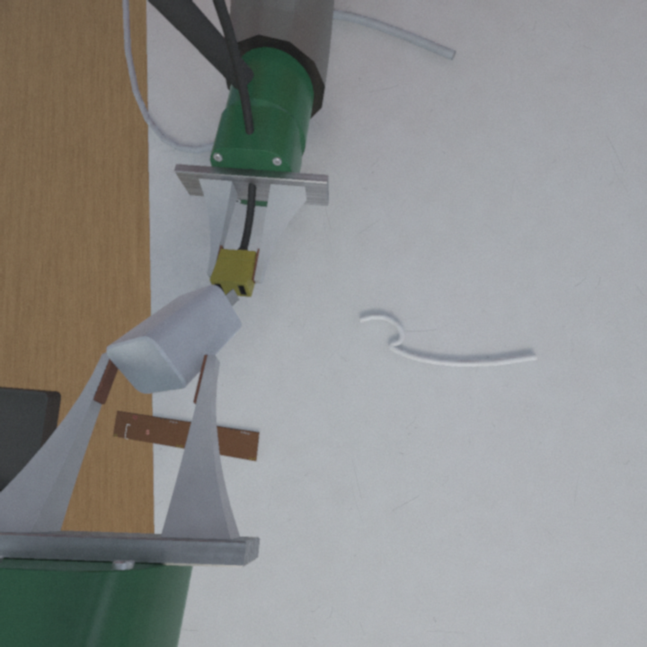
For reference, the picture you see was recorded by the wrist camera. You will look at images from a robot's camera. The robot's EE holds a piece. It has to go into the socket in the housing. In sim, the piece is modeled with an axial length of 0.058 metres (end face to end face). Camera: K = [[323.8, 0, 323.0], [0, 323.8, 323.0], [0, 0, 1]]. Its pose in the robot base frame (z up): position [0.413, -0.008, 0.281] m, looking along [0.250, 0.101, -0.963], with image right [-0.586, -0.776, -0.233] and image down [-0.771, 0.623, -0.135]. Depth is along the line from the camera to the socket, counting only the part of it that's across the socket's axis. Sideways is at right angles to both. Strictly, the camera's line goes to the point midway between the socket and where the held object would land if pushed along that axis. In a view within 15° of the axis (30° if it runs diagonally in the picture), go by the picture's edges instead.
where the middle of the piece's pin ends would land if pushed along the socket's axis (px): (230, 285)
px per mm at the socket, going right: 1.9
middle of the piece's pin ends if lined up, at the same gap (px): (226, 301)

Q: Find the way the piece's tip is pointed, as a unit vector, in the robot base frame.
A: [0.43, -0.49, -0.76]

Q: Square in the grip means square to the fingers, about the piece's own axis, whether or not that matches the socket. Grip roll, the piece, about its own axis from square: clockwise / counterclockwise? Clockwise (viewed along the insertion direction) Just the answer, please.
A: counterclockwise

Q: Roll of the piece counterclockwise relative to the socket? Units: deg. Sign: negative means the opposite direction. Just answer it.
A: 29

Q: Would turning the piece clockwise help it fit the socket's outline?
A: Yes.
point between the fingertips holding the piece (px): (162, 356)
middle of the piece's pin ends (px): (226, 297)

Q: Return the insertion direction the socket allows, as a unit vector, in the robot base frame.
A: [0.72, -0.55, -0.42]

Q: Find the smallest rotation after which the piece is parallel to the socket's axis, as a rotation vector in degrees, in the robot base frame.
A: [-12, -22, 7]

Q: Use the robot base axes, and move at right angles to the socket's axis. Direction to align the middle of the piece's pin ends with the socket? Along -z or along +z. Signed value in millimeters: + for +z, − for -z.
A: -3.2

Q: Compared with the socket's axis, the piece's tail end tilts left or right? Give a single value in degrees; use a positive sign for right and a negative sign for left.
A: -21

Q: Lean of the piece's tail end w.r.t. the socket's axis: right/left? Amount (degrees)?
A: left, 21 degrees

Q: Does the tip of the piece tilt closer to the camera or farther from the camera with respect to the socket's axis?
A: farther

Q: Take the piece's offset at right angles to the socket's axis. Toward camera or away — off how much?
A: 3.9 mm toward the camera.

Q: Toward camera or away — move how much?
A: 3.9 mm away from the camera.
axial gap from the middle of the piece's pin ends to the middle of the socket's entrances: 8.1 mm

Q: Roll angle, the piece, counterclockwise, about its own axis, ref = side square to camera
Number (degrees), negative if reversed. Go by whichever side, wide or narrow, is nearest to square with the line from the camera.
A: -17
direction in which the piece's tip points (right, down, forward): [0.31, -0.54, 0.79]
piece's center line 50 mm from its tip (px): (158, 356)
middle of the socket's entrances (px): (230, 289)
